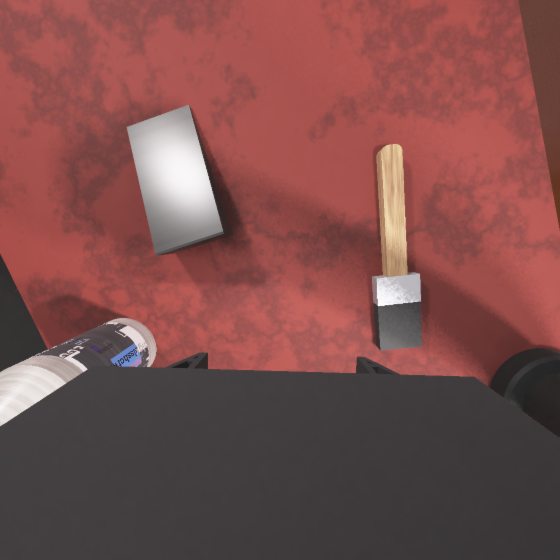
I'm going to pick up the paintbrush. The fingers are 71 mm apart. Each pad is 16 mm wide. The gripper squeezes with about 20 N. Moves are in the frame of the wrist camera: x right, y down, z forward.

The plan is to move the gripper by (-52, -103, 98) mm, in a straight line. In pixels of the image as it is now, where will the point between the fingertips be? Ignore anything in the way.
(220, 210)

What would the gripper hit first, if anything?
The plastic wedge

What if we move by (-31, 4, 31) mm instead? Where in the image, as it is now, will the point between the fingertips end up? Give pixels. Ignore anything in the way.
(229, 359)

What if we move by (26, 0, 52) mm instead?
(319, 343)

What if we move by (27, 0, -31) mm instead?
(357, 400)

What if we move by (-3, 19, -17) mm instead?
(274, 430)

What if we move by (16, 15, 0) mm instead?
(315, 401)

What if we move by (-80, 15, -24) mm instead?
(75, 432)

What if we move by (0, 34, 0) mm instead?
(281, 440)

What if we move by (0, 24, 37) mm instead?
(281, 387)
